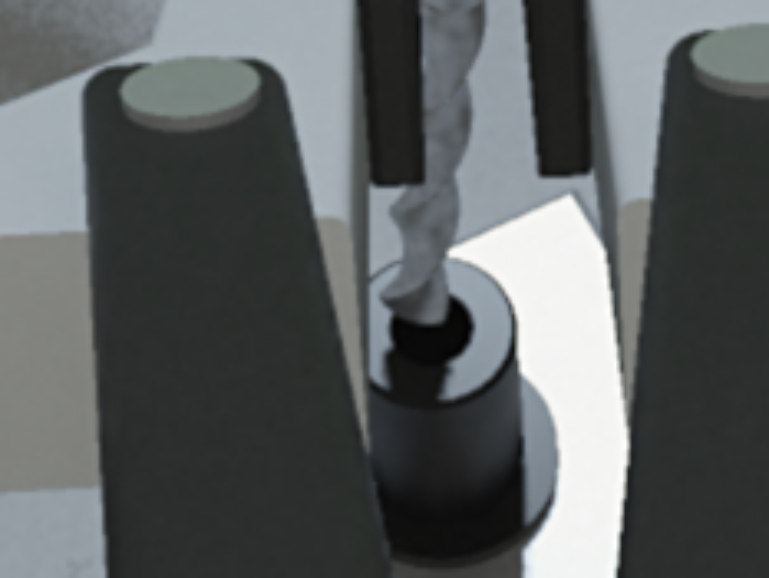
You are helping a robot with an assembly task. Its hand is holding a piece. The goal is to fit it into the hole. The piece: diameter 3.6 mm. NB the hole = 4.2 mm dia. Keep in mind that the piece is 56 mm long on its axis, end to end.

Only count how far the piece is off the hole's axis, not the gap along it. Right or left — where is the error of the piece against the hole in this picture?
Left
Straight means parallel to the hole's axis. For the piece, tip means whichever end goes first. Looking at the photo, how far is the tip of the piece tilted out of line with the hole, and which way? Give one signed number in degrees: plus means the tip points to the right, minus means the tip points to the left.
-6°
